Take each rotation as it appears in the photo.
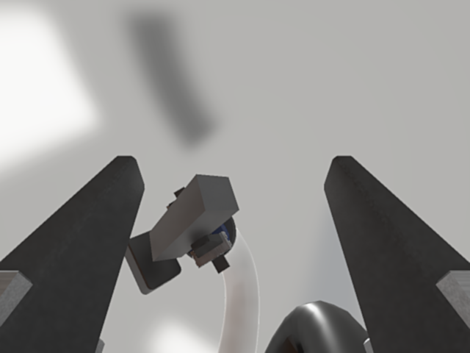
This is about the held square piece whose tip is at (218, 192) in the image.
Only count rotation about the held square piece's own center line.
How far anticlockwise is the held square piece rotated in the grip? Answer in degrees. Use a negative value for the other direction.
-18
